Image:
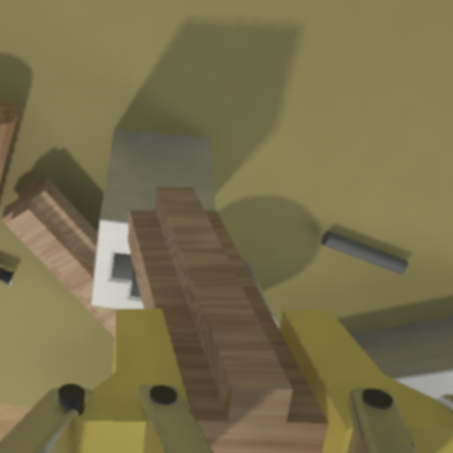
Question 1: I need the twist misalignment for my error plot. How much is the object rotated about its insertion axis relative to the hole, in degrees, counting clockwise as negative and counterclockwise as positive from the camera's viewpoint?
3°

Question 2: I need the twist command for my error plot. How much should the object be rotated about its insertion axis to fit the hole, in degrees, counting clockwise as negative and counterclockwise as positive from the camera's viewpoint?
-3°

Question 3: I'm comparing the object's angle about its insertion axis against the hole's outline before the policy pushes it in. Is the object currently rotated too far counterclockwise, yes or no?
Yes.

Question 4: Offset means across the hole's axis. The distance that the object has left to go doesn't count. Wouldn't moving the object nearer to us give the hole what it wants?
No

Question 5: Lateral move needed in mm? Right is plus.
-5.6 mm

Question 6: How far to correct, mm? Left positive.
5.6 mm

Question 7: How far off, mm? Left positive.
-5.6 mm

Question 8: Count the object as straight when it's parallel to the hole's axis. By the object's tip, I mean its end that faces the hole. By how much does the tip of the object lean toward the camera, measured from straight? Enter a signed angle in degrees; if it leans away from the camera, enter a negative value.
-9°

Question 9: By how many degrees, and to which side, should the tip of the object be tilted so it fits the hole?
9° to the right

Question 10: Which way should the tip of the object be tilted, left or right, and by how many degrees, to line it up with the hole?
Right, 9 degrees
